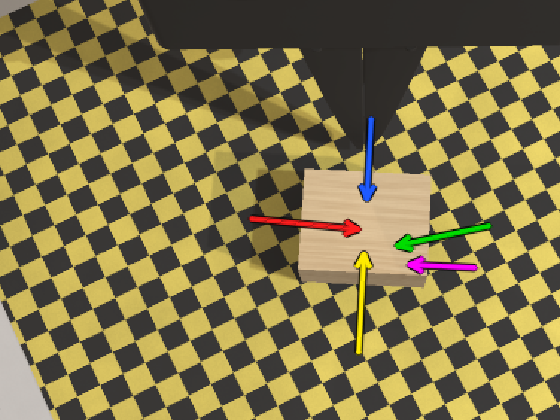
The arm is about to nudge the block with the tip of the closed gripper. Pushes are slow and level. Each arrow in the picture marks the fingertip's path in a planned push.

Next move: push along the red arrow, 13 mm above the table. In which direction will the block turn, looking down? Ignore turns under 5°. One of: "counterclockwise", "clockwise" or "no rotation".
no rotation
